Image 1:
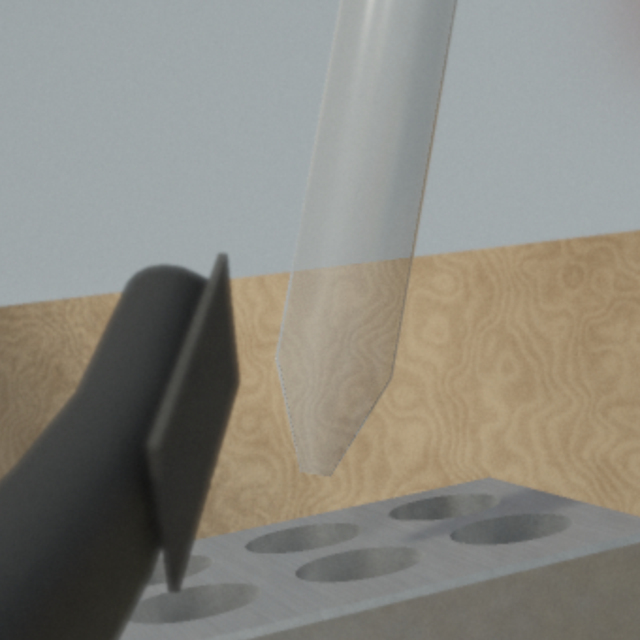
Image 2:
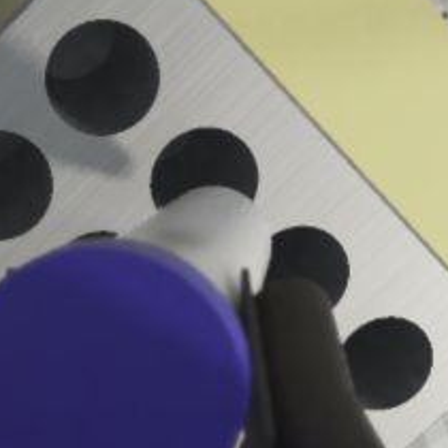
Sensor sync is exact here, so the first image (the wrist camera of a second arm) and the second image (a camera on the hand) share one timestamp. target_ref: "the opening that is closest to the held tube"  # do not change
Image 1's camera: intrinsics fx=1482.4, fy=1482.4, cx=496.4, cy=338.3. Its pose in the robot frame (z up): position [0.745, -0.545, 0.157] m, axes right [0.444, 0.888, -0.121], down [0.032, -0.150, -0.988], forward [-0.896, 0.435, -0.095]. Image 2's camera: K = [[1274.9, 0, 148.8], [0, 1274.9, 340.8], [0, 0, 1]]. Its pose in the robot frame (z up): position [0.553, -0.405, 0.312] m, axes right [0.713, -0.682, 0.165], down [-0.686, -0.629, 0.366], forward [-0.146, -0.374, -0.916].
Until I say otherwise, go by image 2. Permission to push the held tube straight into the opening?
Not yet. Tilt the held tube's back end 17 deg right and 12 deg down in the image, pivoting on its tip. Shift the held tube 5.2 mm up in the image. Then guide it straight in.
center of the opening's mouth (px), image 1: (360, 563)
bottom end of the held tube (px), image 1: (315, 474)
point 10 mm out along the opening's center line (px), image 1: (351, 495)
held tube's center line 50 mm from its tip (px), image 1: (374, 140)
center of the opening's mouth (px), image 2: (204, 181)
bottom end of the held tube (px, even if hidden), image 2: (220, 234)
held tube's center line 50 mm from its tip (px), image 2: (190, 273)
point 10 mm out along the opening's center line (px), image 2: (217, 197)
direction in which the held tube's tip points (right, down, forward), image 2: [0.13, -0.18, 0.98]
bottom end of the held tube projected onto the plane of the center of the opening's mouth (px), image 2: (203, 212)
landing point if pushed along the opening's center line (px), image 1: (327, 565)
